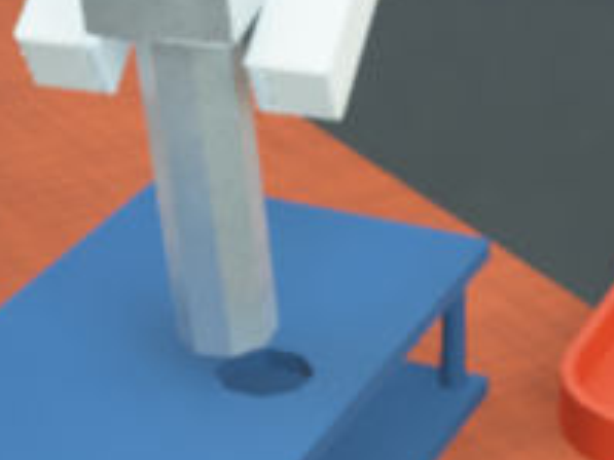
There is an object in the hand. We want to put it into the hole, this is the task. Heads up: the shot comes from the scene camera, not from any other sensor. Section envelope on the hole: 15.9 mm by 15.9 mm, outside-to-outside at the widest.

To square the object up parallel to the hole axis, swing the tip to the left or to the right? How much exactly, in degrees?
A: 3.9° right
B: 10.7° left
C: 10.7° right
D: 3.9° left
D
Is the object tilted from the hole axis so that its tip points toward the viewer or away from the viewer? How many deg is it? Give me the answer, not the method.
4.0° away
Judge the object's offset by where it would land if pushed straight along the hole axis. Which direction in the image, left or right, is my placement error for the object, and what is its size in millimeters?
Left, 5.7 mm
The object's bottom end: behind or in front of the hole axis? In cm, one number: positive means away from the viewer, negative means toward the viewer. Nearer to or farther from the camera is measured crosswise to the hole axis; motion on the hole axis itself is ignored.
0.33
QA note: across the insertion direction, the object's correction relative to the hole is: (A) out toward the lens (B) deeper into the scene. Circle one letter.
A
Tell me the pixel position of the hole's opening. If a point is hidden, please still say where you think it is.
(264,372)
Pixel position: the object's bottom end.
(228,330)
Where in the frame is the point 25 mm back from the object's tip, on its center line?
(211,202)
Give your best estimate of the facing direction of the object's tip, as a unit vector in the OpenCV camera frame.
[0.00, 0.80, 0.60]
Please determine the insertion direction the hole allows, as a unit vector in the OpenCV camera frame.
[-0.06, 0.85, 0.53]
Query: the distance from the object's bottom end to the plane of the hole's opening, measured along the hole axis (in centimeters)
0.67
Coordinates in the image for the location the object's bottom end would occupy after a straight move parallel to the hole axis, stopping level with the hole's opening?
(230,364)
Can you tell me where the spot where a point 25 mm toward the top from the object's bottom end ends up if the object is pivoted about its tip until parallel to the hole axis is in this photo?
(221,196)
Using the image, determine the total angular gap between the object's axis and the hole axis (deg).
5.6
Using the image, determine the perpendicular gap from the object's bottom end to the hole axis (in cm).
0.66
